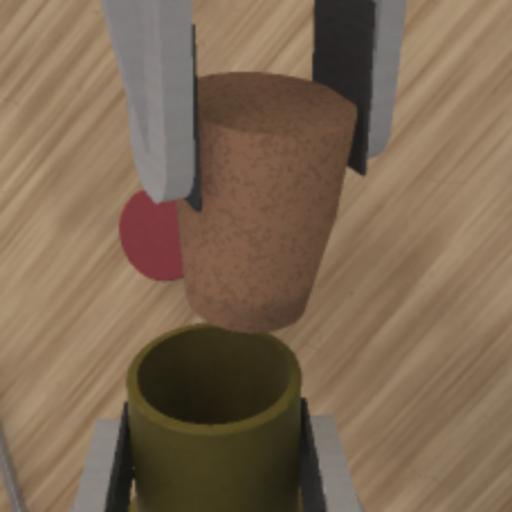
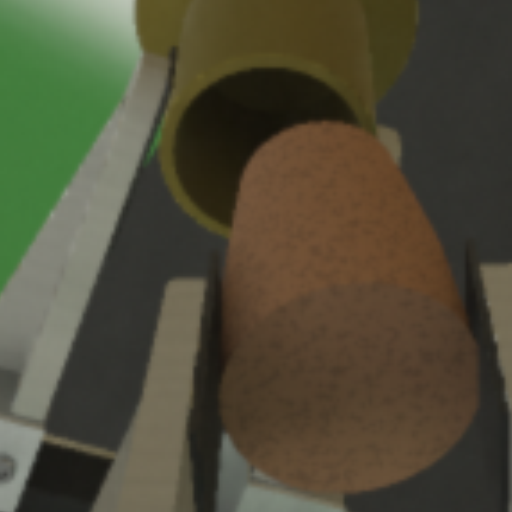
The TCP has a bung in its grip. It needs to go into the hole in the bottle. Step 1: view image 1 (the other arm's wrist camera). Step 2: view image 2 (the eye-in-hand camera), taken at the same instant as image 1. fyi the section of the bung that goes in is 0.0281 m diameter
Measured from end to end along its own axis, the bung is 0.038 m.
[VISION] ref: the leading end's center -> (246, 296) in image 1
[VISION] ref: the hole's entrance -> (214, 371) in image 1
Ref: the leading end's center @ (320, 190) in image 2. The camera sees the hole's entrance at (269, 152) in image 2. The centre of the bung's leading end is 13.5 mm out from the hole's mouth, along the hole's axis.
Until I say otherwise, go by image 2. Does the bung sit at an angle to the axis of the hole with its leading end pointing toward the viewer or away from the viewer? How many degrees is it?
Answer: Toward, 3°

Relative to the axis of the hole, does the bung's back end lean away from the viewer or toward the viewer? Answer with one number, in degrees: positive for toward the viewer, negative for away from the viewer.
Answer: -3

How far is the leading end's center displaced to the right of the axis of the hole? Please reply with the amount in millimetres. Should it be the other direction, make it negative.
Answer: 7

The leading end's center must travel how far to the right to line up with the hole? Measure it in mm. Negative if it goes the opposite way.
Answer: -7

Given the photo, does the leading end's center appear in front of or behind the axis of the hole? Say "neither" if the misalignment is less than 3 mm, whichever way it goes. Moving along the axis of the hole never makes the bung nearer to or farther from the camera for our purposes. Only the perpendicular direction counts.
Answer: neither

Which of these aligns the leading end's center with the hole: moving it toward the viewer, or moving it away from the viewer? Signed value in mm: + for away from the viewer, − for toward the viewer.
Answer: 2

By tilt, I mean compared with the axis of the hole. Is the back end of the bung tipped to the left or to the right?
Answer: right

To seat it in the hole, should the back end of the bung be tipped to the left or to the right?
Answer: left

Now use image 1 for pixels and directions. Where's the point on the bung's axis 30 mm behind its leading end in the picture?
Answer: (262, 148)

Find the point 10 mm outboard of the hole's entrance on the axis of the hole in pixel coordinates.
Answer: (212, 327)

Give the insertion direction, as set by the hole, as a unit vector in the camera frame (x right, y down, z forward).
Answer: [0.01, 0.91, 0.41]

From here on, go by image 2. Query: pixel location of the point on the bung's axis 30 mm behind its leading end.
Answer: (344, 339)

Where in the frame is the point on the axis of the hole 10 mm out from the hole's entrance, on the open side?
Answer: (267, 189)

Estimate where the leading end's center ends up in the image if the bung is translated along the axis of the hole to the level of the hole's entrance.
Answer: (319, 141)

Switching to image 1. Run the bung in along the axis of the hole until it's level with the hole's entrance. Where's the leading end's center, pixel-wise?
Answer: (247, 356)

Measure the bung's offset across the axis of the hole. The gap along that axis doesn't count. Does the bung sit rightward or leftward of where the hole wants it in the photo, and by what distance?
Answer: Rightward, 6 mm

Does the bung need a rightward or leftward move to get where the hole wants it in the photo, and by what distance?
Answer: Leftward, 6 mm
